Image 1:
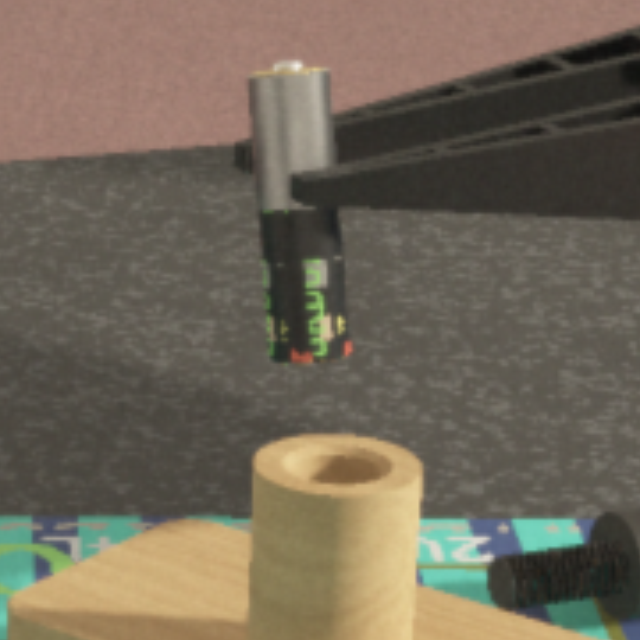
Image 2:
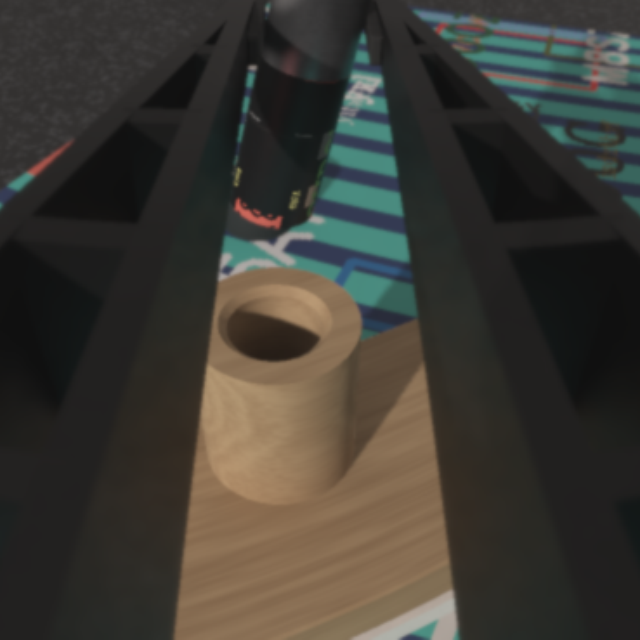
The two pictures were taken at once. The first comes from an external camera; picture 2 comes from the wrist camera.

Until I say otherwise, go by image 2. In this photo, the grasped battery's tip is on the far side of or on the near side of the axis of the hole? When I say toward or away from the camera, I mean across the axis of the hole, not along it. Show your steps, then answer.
Image 2: lower end at (271, 203), hole at (274, 321)
Image 1: lower end at (310, 358), hole at (337, 464)
Let g be the gap along the axis, d the offset away from image 2's camera, and s the offset to the right in image 2
s ≈ 0.2 mm
In image 2 it looks 19.8 mm out along the axis: 0.71 g + 0.7 d = 19.8
In image 1 it looks 18.4 mm out along the axis: 0.93 g - 0.2 d + 0.3 s = 18.4
Solving: g = 21.2 mm, d = 6.8 mm
=> far side
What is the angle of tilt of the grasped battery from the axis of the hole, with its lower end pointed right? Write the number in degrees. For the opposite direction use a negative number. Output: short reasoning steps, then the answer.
Lower end at (271, 203)
30 mm back along its center line: (310, 41)
If it were straight, that would be at (266, 37)
The difference has a component of 44.5 px right
At about 6.7 px/mm, that's 44.5 / 6.7 = 6.6 mm
Its top leans asin(6.6 / 30) = 13° that way, so its lower end points left
=> -13
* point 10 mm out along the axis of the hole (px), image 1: (340, 411)
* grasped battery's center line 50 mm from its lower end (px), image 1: (287, 70)
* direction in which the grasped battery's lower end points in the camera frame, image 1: [0.09, 0.97, 0.22]
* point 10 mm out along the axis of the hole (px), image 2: (272, 279)
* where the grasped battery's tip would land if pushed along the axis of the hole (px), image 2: (274, 296)
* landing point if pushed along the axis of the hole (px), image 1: (305, 470)
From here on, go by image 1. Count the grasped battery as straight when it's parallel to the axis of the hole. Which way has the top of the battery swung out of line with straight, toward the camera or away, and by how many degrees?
Away from the camera, 11°
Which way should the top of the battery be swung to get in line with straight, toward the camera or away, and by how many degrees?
Toward the camera, 11°
